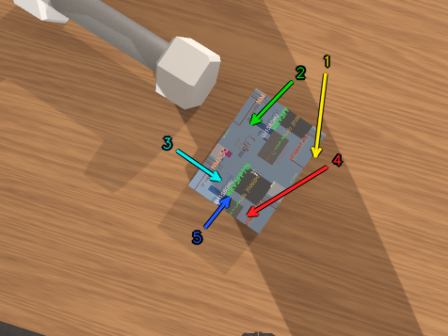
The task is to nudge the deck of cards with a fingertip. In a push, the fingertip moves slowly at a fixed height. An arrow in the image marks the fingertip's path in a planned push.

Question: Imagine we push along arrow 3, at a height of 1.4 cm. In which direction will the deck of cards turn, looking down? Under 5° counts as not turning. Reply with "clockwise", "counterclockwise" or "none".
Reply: counterclockwise
